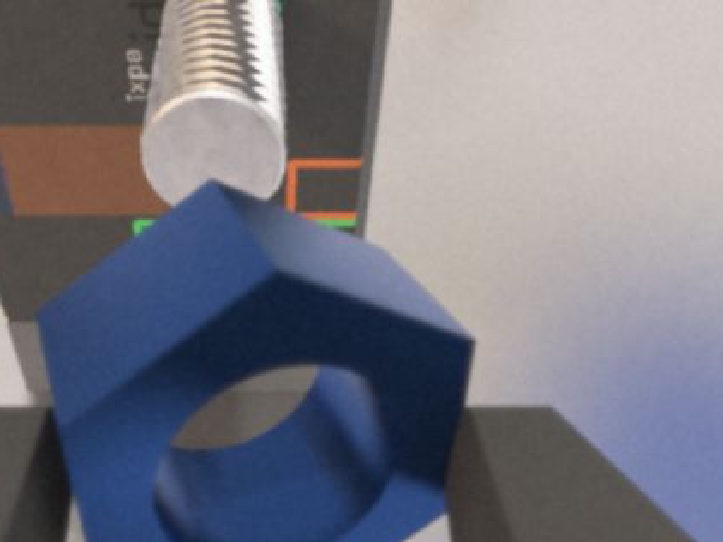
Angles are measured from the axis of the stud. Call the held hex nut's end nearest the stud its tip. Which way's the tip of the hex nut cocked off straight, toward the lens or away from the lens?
Away

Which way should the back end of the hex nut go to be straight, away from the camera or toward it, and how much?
Away from the camera, 13 degrees.

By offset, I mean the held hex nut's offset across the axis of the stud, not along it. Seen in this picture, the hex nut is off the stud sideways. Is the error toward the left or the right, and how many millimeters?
Toward the right, 1.8 mm

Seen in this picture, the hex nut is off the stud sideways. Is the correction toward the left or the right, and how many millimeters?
Toward the left, 1.8 mm

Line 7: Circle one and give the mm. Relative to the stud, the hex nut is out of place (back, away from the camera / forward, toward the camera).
Forward, toward the camera, 3.4 mm

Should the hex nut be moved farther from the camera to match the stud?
Yes

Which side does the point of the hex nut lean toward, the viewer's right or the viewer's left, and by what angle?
The viewer's left, 17°

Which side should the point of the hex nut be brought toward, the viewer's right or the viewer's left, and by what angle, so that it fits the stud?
The viewer's right, 17°
